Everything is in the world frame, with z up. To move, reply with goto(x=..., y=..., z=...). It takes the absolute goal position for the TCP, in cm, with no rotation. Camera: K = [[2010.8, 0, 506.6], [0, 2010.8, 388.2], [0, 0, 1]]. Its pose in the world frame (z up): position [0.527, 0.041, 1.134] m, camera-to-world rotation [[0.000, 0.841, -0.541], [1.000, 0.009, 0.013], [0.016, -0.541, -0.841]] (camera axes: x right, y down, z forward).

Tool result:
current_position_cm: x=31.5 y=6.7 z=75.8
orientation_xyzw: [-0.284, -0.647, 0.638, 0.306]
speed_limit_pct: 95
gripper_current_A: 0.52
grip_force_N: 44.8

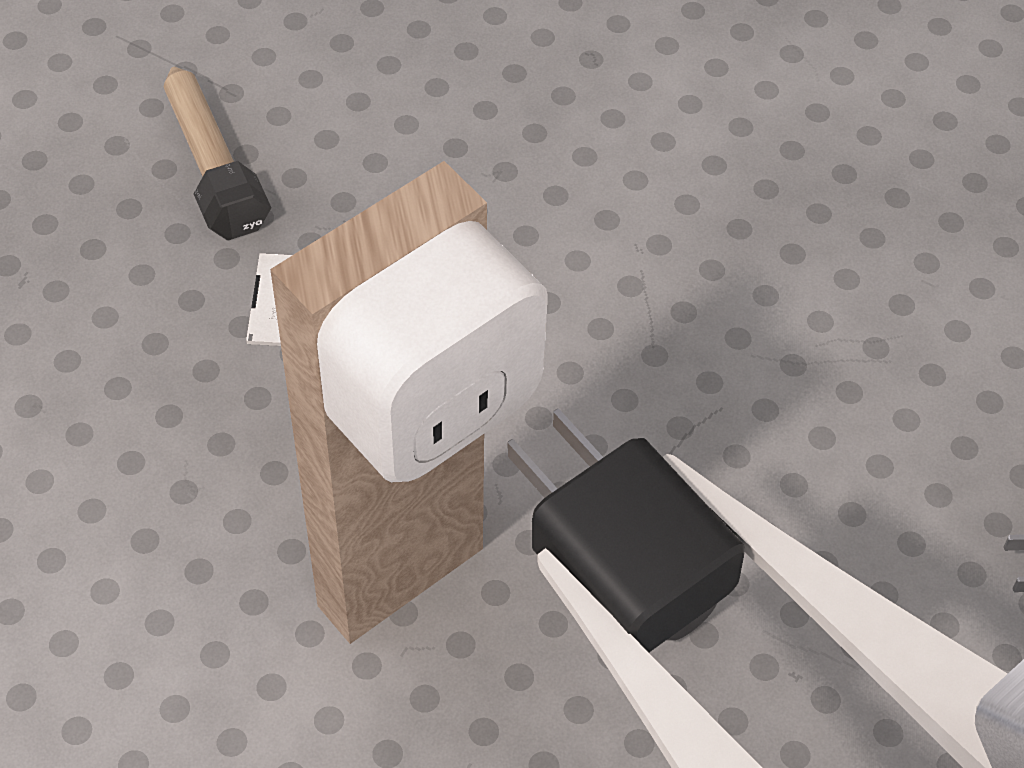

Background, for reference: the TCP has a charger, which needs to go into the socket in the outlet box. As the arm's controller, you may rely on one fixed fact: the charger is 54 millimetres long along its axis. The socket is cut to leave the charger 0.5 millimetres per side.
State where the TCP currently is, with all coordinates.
x=31.5 y=6.7 z=75.8
